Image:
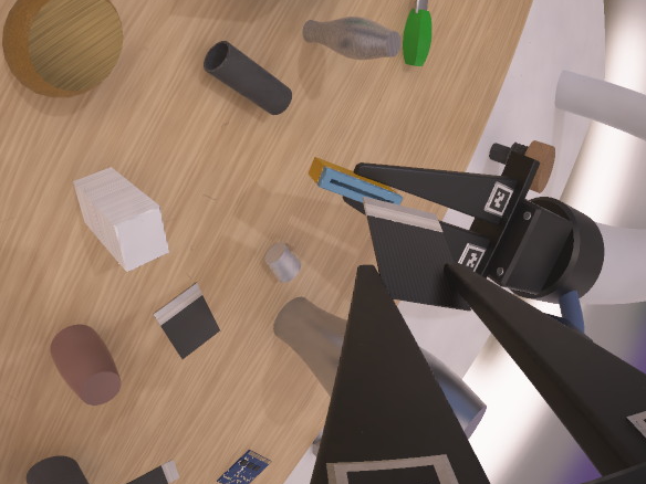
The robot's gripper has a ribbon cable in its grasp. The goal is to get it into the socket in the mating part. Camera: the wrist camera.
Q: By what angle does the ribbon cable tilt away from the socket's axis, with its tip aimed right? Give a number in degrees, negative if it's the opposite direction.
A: 8

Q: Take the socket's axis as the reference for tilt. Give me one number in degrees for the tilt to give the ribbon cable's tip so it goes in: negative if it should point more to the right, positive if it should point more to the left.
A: +8°

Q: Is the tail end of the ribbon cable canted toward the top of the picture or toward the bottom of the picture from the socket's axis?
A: Down

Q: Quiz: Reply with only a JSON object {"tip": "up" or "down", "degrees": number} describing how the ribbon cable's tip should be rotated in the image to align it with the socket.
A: {"tip": "down", "degrees": 20}

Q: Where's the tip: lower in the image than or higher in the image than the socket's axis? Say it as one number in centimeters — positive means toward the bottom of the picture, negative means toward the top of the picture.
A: -0.3

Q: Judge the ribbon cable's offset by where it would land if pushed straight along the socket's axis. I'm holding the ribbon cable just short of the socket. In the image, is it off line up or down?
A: up

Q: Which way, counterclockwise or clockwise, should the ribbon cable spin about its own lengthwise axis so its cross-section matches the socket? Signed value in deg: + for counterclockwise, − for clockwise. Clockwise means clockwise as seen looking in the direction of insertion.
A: -7

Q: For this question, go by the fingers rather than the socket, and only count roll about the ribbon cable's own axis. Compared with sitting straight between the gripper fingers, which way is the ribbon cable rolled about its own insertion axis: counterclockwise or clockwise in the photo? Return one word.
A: clockwise

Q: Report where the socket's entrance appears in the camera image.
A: x=363, y=192

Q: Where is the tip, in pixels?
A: x=400, y=206

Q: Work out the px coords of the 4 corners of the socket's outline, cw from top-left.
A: x=331, y=179, x=394, y=202, x=392, y=205, x=330, y=182

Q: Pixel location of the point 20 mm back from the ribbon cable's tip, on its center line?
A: x=412, y=244

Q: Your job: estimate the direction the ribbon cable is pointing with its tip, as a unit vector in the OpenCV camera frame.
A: [0.04, -0.57, 0.82]

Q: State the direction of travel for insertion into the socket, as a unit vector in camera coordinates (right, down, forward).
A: [-0.10, -0.25, 0.96]

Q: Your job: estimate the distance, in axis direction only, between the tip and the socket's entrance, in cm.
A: 2.9

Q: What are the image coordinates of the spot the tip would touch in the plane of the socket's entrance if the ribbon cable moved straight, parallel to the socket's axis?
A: x=373, y=184

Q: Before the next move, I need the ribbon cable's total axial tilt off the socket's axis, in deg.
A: 22
